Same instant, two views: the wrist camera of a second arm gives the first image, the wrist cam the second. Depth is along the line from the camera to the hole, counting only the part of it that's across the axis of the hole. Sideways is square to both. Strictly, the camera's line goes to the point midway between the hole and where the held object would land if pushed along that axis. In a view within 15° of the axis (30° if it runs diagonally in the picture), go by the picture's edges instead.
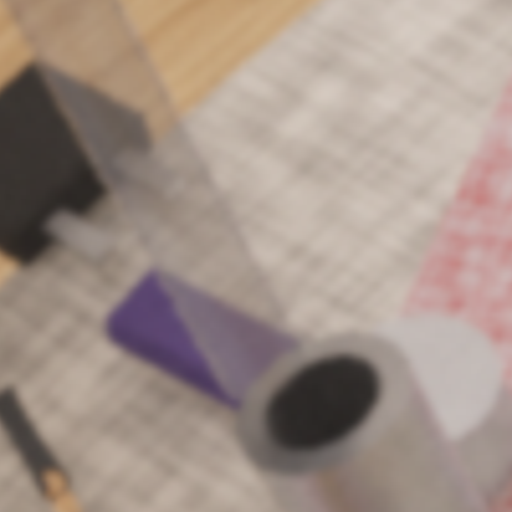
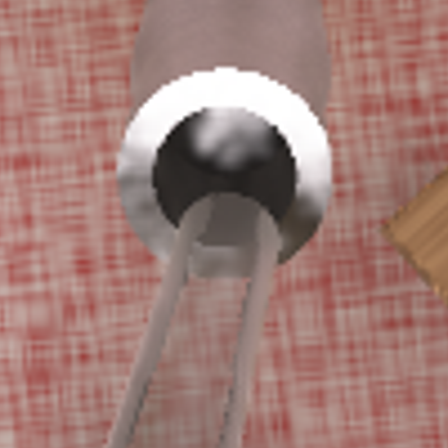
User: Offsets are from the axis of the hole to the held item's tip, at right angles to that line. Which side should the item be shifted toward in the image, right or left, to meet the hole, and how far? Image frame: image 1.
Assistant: Right, 3 mm

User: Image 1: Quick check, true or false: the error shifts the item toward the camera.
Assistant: False

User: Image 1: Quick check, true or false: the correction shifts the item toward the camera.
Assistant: True

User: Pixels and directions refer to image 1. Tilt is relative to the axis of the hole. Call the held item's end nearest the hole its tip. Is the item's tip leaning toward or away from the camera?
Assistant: It's leaning toward the camera.

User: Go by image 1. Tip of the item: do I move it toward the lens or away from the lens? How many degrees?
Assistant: Away from the lens, 5°
